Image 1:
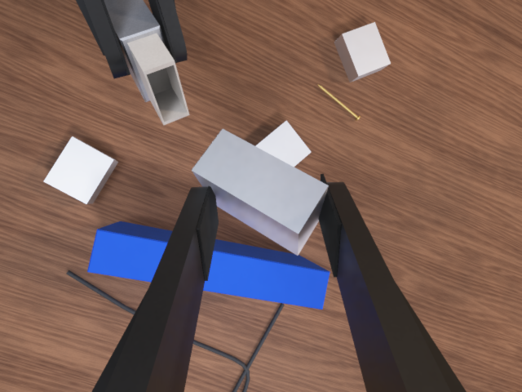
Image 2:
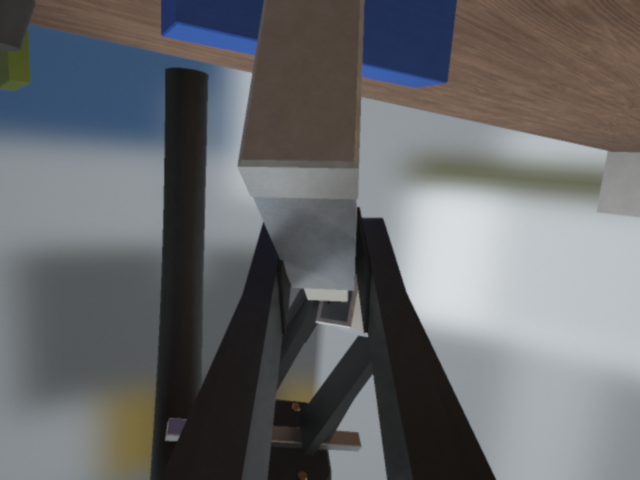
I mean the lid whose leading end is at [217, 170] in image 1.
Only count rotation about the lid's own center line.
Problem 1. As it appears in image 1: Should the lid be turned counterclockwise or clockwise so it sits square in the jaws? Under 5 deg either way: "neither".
Clockwise

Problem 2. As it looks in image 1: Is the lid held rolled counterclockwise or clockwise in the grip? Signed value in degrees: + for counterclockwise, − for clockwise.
+6
